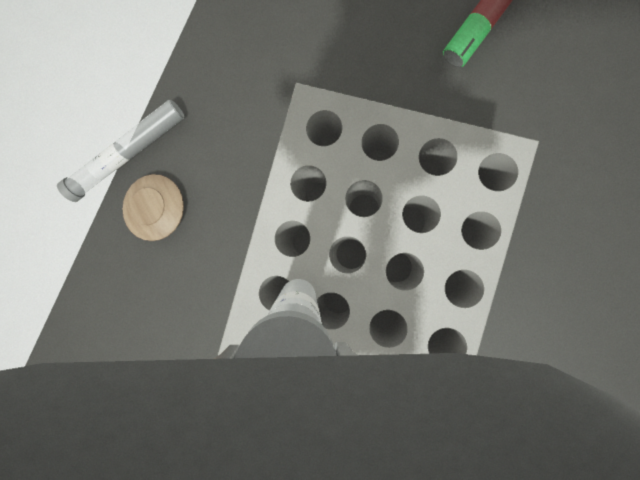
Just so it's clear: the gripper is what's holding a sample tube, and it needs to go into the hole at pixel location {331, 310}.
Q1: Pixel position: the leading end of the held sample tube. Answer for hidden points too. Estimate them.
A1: (298, 295)

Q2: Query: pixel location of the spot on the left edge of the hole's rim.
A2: (312, 310)

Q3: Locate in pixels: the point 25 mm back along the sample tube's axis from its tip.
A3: (297, 302)

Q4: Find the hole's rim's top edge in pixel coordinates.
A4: (331, 292)

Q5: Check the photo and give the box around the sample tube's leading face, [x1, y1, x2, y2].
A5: [283, 280, 313, 311]

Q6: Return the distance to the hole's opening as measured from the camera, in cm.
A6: 20.6 cm

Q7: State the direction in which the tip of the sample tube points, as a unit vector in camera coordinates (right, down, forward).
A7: [-0.03, 0.02, 1.00]

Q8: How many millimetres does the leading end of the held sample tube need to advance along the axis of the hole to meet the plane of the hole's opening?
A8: Can't tell exactly when looking along the axis: probably 0 to 11 mm. A look from the side would help.

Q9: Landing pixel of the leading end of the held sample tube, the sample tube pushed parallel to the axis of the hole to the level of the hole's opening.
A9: (300, 294)

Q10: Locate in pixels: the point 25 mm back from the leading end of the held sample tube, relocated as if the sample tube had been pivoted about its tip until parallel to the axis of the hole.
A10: (288, 302)

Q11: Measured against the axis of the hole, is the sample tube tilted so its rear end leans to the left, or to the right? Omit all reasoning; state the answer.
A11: right

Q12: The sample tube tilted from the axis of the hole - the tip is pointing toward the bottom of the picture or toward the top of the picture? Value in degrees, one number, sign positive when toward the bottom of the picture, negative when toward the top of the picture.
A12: 0

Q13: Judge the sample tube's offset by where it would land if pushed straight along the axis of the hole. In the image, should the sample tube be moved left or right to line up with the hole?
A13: Right

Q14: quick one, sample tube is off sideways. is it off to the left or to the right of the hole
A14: to the left

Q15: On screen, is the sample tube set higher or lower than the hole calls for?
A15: higher

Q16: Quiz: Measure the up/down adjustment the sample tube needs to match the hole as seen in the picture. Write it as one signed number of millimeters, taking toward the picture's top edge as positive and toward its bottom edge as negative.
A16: -8.5 mm
